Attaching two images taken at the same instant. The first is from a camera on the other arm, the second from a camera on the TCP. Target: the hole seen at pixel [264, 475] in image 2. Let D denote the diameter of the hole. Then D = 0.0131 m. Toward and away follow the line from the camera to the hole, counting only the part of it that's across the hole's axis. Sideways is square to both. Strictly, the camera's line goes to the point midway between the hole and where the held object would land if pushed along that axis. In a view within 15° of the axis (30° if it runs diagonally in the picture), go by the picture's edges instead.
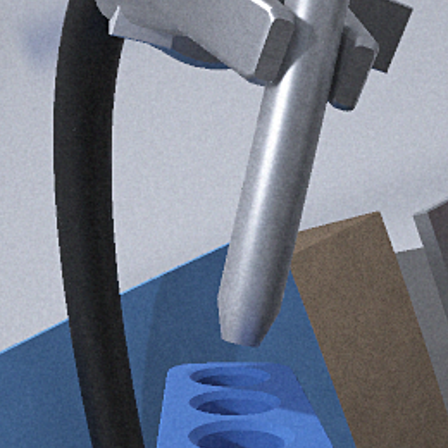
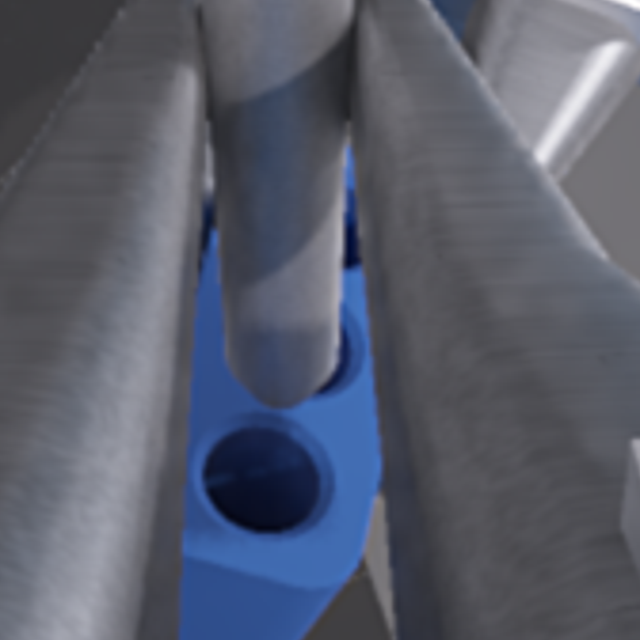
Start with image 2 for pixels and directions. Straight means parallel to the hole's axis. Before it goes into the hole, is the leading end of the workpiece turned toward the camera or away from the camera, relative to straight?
away
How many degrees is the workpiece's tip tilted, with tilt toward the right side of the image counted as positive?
12.0°
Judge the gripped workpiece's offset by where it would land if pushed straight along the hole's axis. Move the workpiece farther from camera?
No
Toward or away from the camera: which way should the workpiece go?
Toward the camera
